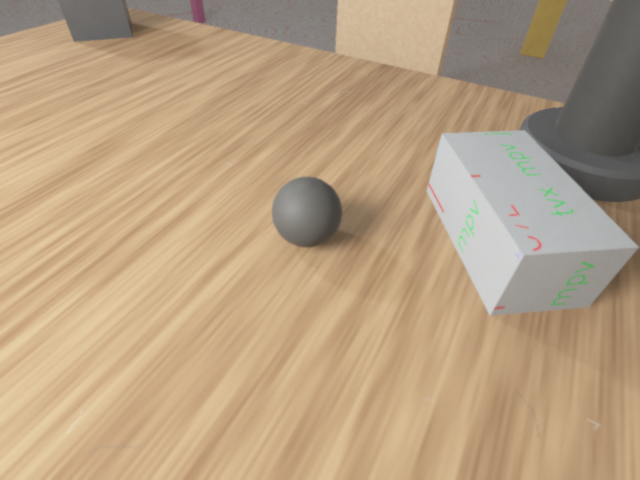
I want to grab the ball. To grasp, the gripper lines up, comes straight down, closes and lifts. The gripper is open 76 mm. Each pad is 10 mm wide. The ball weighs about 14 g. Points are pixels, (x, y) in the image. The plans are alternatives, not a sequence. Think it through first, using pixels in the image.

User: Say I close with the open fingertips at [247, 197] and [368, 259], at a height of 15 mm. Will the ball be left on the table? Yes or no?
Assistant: Way in: clear.
The fingers overlap it by 20 mm from their tips.
Width at the pads: 34 mm
Once gripped, the pads press on it about 10° from head-on.
Weight: about 14 g
Center of mass: [307, 212], 7 mm horizontally from the middle of where it's gripped
The pads can hold that.
Answer: No

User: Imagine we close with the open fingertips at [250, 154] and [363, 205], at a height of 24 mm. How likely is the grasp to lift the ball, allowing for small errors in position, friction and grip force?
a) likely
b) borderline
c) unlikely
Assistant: Way in: clear.
The fingers overlap it by 8 mm from their tips.
They only catch its edge, so the first finger pushes it aside.
Answer: c
